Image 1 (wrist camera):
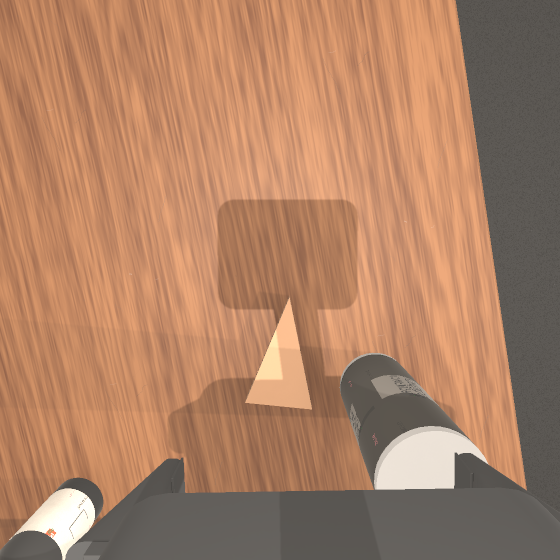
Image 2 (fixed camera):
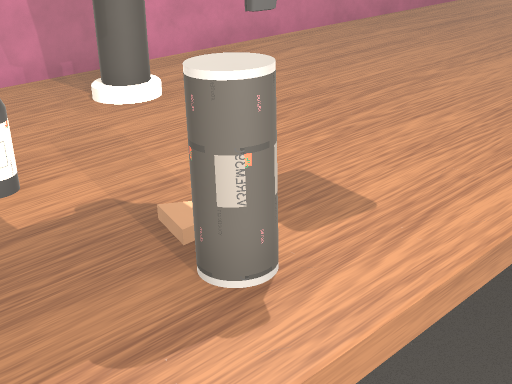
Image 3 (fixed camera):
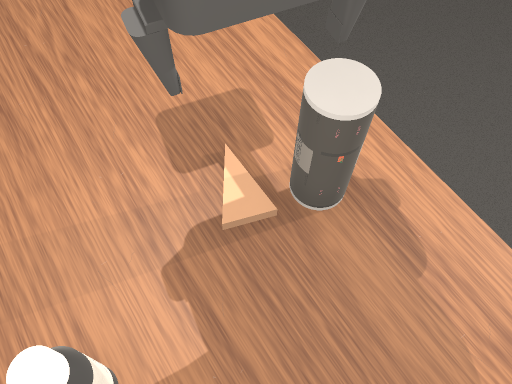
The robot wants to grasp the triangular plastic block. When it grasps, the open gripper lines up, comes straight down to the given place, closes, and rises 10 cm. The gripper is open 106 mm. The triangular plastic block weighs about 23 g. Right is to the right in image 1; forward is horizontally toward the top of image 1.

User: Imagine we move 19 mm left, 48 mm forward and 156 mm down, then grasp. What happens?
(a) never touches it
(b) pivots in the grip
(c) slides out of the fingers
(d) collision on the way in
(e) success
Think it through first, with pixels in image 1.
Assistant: Open fingertips: (207, 301) and (348, 297)
Their height above the table: 5 mm
Way in: clear.
The fingers overlap it by 8 mm from their tips.
Width at the pads: 5 mm
Once gripped, the pads press on it about 15° from head-on.
Weight: about 23 g
Center of mass: (282, 368), 50 mm horizontally from the middle of where it's gripped
The pads can hold that.
Answer: e

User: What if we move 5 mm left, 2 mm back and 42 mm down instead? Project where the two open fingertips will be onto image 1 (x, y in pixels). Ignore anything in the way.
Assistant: (196, 433) and (410, 429)

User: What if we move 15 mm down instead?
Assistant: (193, 458) and (439, 453)

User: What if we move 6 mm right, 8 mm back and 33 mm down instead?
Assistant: (214, 455) and (438, 451)
